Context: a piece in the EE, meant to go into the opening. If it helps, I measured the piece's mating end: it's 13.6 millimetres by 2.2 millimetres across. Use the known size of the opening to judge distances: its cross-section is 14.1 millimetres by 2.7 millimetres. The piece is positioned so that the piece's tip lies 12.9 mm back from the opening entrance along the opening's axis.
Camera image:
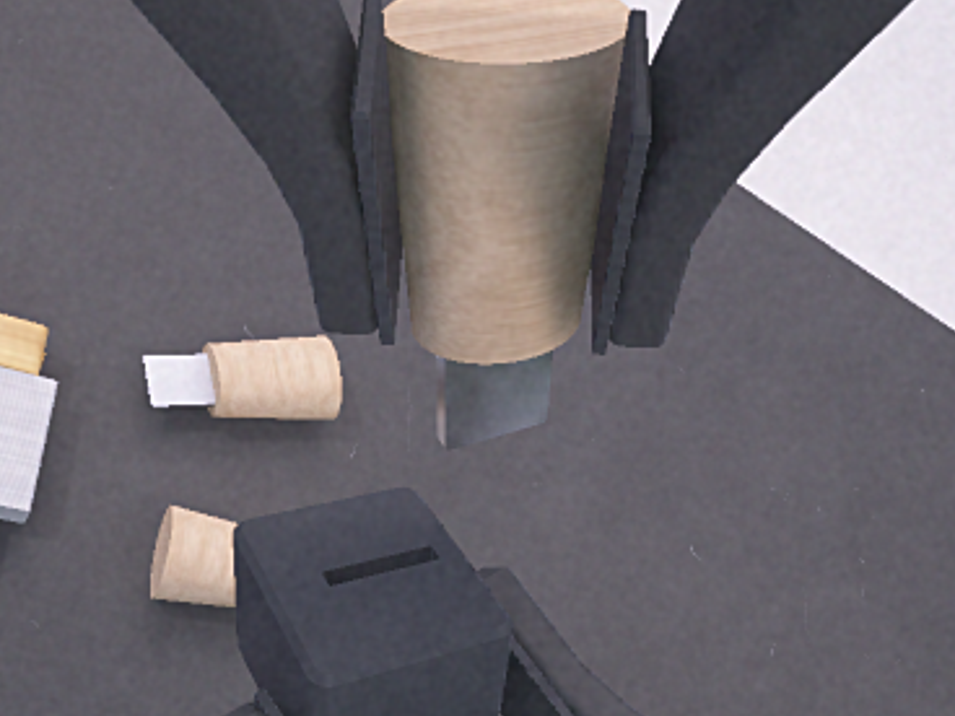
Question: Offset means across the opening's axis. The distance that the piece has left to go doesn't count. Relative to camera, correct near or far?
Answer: Near

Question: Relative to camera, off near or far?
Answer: Far

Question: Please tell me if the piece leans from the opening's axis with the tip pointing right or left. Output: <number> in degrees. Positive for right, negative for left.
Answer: +4

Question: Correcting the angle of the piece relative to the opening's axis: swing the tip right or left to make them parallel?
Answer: left

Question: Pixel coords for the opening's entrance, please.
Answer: [381, 565]

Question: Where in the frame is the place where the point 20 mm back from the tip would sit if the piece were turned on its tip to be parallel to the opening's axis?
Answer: [512, 279]

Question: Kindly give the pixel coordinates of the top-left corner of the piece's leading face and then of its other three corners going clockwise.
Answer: [440, 440], [536, 412], [544, 422], [447, 450]

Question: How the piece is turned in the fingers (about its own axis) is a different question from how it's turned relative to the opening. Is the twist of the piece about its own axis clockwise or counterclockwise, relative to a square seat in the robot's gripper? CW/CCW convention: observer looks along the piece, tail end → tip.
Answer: counterclockwise

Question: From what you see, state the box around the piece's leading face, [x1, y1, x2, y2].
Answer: [440, 412, 544, 450]

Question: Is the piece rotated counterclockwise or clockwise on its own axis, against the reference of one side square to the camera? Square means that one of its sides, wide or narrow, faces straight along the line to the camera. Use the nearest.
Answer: counterclockwise

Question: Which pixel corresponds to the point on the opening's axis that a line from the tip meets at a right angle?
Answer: [387, 476]

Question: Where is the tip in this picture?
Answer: [492, 431]

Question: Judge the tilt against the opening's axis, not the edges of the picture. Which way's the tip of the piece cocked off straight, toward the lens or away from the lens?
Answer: Away
